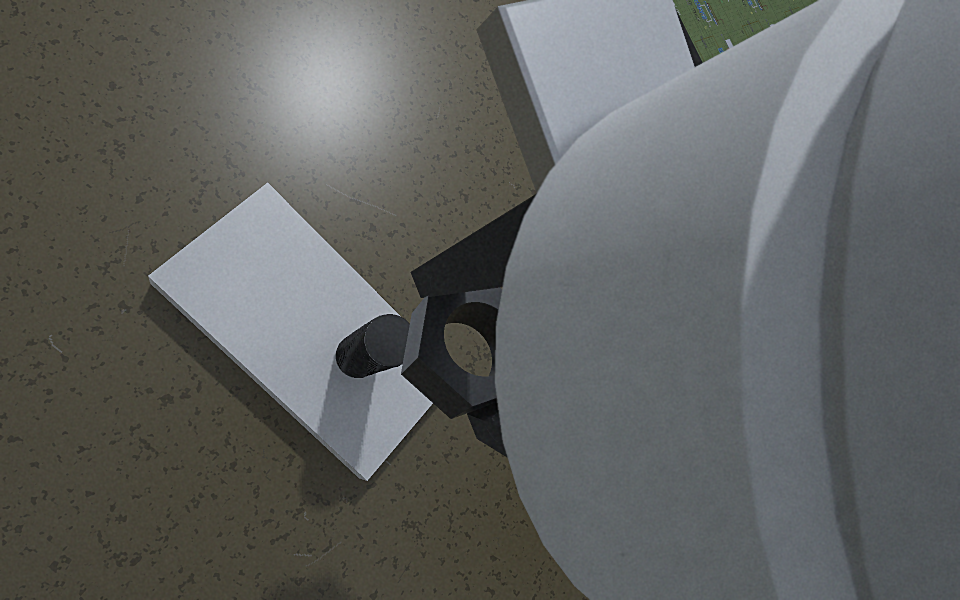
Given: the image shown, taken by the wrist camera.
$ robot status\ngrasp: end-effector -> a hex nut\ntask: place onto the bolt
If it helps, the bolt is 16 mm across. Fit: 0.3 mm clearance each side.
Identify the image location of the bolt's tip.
(391, 339)
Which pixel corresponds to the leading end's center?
(459, 356)
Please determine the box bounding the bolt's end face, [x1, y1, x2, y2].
[366, 315, 415, 364]
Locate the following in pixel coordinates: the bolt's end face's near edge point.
(368, 348)
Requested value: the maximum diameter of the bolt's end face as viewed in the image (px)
50 px
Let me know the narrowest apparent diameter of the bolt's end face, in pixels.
48 px
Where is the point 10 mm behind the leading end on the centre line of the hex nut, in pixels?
(474, 343)
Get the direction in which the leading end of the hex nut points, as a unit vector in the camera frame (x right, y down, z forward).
[-0.37, 0.37, 0.85]
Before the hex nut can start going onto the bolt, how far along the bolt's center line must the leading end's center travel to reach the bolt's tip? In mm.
39 mm
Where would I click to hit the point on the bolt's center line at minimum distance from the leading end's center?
(439, 316)
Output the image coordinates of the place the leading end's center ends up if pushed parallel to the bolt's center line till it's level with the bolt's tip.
(407, 371)
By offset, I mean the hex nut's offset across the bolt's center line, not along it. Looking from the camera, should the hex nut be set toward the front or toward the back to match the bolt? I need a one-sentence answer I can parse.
It should be set toward the front.
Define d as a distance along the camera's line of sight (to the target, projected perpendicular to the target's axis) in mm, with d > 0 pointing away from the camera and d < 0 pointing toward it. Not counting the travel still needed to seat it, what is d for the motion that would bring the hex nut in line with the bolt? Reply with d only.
-1
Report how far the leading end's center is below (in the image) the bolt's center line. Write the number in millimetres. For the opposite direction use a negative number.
10
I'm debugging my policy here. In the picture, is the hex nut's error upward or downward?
Downward
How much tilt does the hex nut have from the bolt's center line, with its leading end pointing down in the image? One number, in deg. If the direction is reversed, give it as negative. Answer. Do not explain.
10.2
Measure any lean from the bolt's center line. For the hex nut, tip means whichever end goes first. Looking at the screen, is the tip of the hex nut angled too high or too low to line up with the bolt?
Too low
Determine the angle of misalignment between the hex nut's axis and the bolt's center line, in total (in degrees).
10.3 deg
